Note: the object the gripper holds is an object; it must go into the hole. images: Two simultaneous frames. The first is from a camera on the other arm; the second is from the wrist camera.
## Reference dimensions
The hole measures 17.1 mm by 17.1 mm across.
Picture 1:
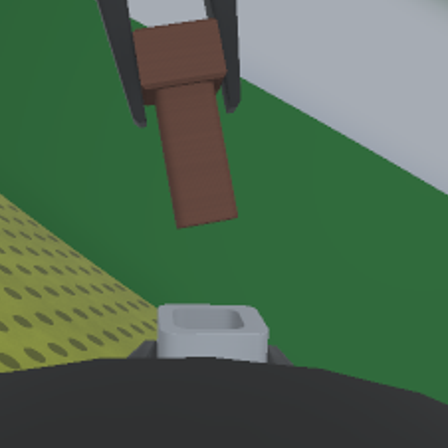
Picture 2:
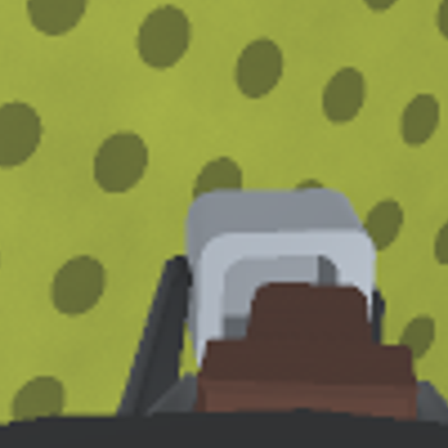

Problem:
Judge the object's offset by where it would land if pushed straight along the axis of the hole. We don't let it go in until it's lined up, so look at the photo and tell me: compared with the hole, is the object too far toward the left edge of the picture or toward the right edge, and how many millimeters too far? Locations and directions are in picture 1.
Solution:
Toward the left edge, 1.3 mm
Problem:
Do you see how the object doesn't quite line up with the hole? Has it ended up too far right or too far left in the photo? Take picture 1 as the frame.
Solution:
It's ended up too far left.
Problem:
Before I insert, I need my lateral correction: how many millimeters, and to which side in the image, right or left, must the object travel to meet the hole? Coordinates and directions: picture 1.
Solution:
1.3 mm, right
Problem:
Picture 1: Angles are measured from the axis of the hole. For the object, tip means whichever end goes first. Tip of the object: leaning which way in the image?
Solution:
Right
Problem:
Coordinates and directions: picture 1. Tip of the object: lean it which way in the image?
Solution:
Left
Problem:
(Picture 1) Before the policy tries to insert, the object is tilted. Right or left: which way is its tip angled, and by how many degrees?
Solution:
Right, 13 degrees
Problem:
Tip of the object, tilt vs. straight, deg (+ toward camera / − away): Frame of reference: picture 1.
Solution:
9°
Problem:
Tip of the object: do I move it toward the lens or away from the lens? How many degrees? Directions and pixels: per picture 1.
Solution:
Away from the lens, 9°
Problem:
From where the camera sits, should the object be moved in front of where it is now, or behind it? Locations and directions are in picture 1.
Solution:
in front
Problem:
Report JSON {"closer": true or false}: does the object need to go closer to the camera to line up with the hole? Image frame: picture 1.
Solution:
{"closer": true}
